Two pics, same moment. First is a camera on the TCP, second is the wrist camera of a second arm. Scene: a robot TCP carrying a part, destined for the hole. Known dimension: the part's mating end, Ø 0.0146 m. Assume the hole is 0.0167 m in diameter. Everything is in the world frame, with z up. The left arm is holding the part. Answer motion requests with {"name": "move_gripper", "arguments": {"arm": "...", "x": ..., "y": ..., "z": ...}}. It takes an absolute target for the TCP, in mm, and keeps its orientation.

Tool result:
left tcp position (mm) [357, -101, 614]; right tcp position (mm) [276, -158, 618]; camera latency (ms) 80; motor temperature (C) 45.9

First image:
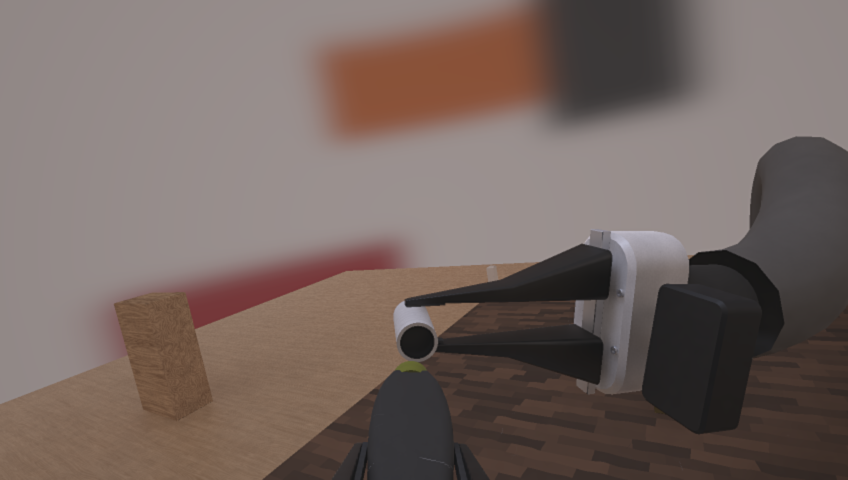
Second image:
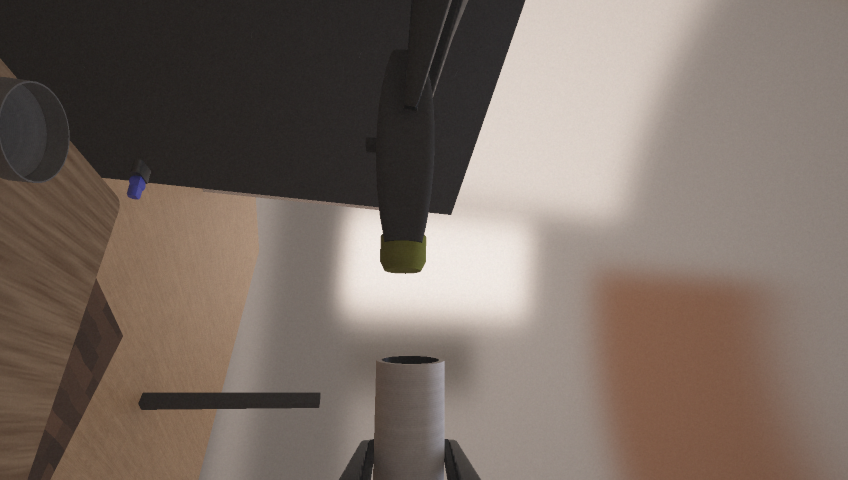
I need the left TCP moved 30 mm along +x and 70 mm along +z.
{"name": "move_gripper", "arguments": {"arm": "left", "x": 387, "y": -101, "z": 684}}
